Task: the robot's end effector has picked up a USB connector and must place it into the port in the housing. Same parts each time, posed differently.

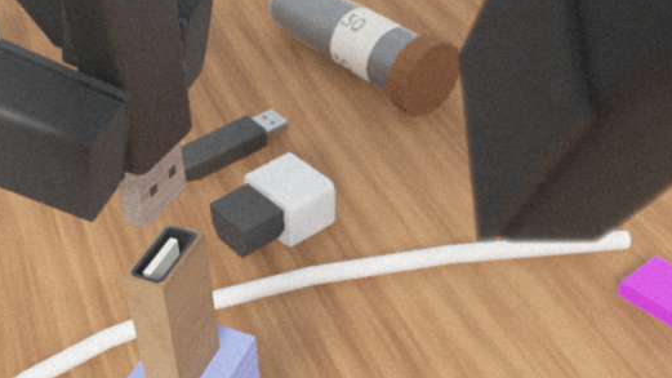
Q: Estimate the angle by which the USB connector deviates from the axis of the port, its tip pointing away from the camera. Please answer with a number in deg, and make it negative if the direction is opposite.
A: 0
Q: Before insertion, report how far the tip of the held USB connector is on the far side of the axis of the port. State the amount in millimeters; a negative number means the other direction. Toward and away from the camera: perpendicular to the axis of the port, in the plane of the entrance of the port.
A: -0.1
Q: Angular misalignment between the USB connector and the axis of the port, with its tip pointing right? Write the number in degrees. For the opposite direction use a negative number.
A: 0
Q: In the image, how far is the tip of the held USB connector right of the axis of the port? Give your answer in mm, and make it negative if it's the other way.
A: 0.1
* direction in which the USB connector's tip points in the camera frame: [0.10, 0.71, 0.69]

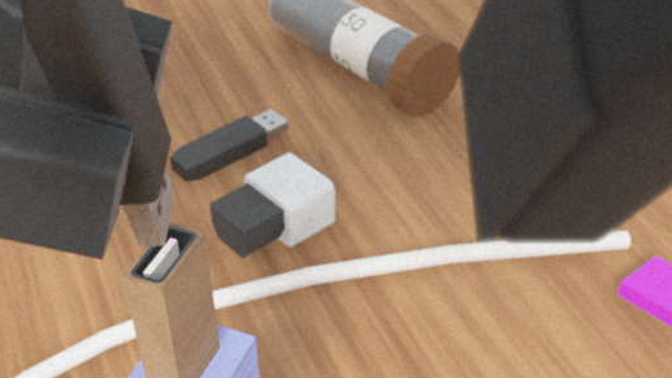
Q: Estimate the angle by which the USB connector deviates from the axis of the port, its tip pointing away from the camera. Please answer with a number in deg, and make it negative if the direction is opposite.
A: 8
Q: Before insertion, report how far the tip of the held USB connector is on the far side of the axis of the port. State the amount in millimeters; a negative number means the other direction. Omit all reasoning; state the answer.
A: 0.2
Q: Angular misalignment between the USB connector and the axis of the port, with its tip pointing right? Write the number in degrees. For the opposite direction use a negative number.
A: 8
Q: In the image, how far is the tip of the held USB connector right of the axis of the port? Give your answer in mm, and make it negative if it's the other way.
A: -0.1
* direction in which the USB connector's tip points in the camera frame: [0.22, 0.58, 0.78]
